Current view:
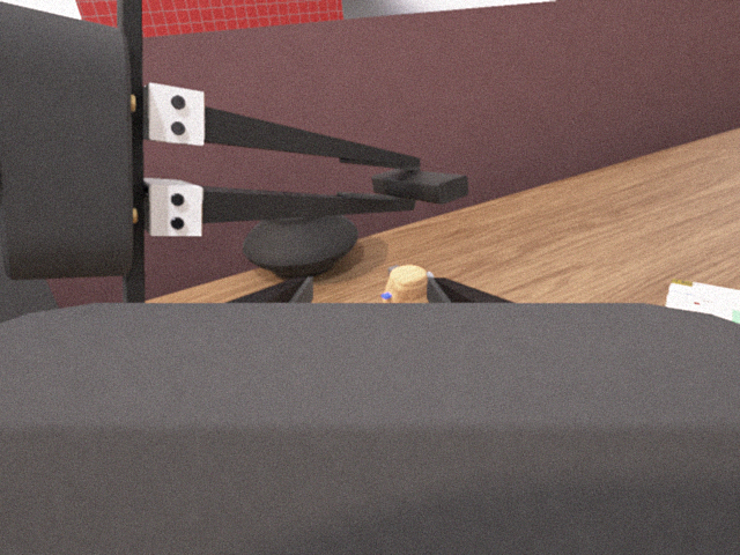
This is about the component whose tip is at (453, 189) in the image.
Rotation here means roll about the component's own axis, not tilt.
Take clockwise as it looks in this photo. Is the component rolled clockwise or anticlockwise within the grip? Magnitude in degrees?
anticlockwise, 18°
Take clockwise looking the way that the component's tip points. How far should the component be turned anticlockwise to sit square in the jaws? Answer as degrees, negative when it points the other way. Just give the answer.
18
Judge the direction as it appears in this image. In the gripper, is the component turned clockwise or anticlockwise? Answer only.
anticlockwise
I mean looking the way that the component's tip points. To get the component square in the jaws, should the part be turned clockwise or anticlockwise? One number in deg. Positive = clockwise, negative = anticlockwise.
-18
